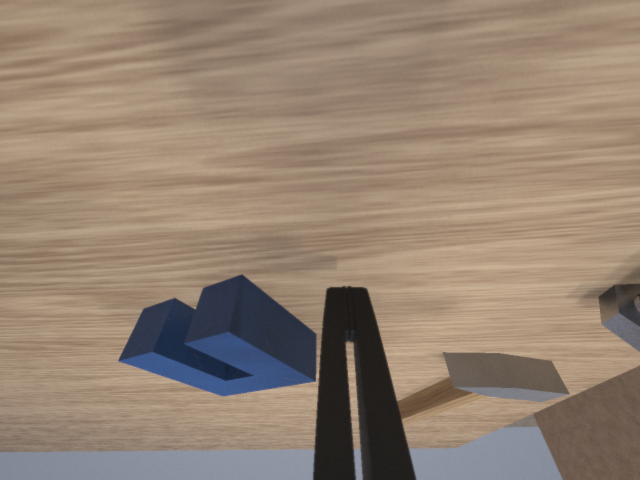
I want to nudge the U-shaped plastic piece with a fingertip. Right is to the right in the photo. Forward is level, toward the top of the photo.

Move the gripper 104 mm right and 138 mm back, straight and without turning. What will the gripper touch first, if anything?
The hammer
